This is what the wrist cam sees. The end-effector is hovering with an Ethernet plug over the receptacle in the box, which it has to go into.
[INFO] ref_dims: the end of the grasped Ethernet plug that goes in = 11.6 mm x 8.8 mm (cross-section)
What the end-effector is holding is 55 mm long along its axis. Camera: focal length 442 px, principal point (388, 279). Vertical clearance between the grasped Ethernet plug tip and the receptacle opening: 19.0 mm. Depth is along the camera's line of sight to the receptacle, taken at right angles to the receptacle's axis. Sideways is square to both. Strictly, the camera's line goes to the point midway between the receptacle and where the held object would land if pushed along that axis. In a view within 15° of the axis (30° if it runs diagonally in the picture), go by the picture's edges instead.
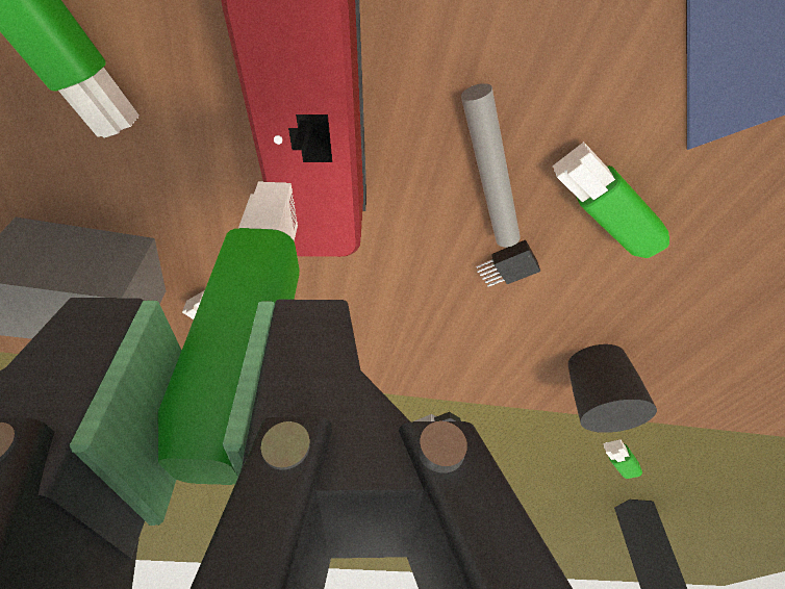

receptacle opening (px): (314, 139)
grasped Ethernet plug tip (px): (279, 203)
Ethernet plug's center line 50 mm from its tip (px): (212, 434)
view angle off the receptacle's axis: 30°
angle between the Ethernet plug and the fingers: 5°
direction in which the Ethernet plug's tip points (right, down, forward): [0.02, -0.76, 0.65]
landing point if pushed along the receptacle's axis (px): (292, 156)
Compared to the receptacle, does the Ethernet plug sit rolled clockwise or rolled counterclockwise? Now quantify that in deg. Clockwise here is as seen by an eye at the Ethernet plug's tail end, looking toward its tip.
clockwise, 2°
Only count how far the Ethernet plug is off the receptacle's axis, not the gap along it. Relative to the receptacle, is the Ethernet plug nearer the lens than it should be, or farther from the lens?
Farther
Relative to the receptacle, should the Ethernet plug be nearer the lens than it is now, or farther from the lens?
Nearer
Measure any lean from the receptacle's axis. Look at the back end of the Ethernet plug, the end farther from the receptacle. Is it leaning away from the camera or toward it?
Away
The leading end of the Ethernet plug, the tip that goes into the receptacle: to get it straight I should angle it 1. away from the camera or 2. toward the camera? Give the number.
1
